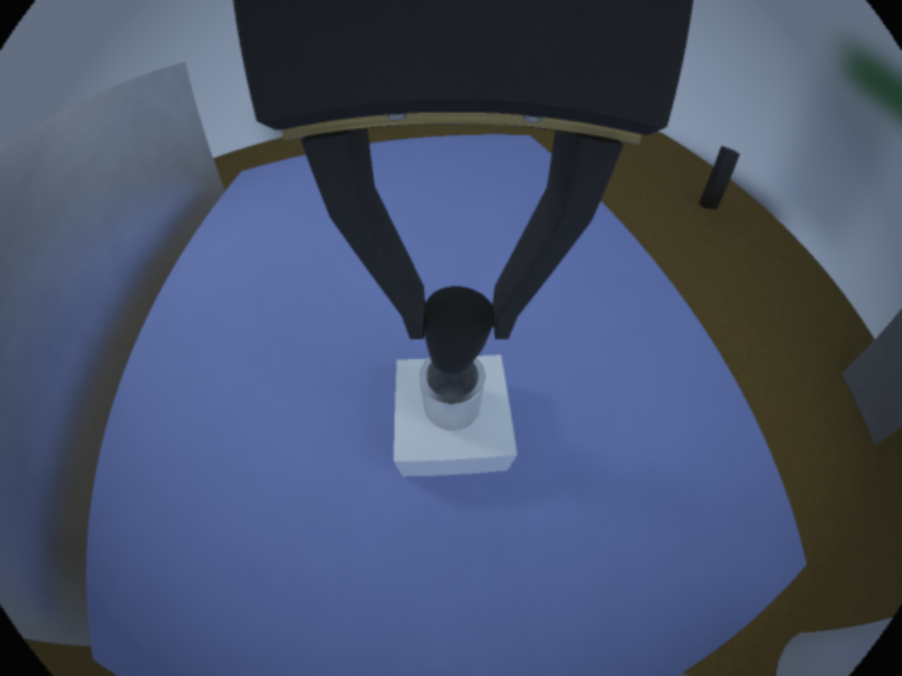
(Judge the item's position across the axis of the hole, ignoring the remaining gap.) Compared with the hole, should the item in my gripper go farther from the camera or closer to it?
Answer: It should go farther from the camera.
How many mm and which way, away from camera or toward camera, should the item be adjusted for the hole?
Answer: 1.9 mm away from the camera.
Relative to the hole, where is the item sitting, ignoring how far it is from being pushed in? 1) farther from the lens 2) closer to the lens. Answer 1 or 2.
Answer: 2
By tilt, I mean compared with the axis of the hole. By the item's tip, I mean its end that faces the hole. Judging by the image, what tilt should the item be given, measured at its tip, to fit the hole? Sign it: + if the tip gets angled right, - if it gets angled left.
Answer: 7°
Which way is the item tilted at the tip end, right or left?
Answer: Left
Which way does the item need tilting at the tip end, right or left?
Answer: Right
